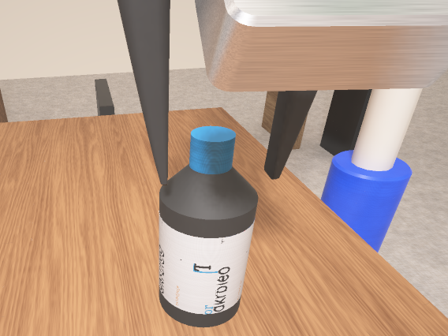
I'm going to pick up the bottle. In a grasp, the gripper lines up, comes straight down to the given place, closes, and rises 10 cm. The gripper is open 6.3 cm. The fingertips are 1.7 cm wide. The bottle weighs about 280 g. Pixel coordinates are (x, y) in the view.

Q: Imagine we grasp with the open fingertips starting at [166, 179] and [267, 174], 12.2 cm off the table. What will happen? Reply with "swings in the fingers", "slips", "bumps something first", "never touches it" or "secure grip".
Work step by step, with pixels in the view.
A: Way in: clear.
The fingers overlap it by 2.0 cm from their tips.
They meet a corner or a slope.
That's too steep for friction to hold.
Answer: slips
